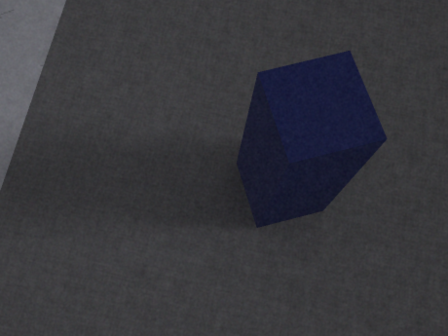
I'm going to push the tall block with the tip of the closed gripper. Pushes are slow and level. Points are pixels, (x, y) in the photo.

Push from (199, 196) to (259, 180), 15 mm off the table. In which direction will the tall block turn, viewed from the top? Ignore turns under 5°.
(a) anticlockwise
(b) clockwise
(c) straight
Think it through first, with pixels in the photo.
In the photo, it goes mostly right.
The center of mass is at (295, 153). Projected to the push's height, it's at (285, 173).
The push's line passes through the center of mass.
Pushing right, through the center of mass, slides it with almost no turn.
Answer: c
